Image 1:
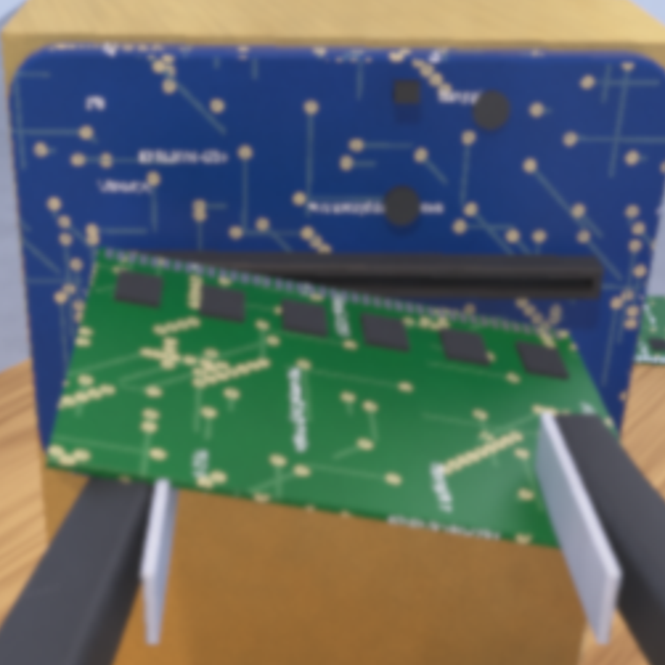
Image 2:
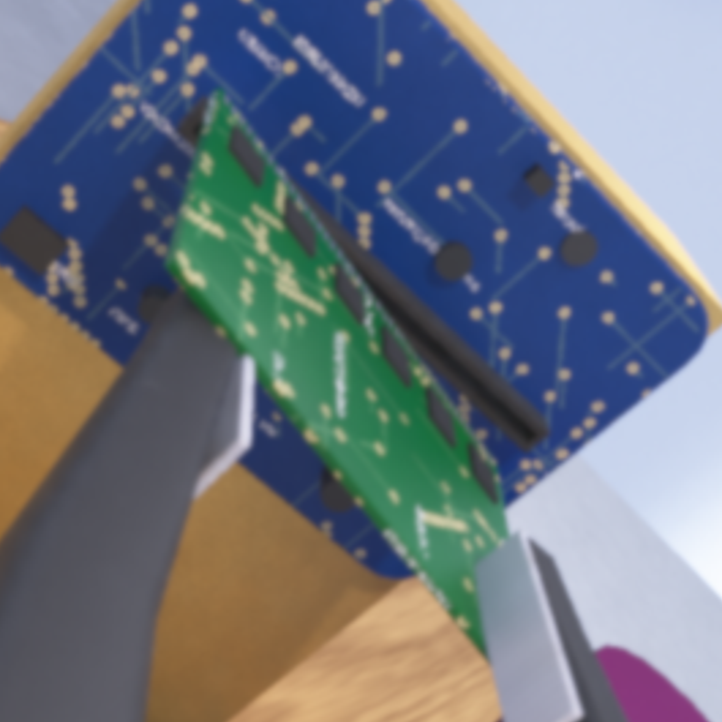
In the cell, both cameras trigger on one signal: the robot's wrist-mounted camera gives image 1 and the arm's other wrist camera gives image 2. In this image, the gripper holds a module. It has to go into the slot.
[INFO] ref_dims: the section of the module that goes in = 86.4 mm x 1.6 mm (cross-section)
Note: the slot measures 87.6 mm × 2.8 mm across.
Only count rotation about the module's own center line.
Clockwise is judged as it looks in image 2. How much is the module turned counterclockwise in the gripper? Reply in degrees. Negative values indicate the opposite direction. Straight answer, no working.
-12
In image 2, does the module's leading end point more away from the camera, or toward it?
away
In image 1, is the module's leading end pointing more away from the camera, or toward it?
away
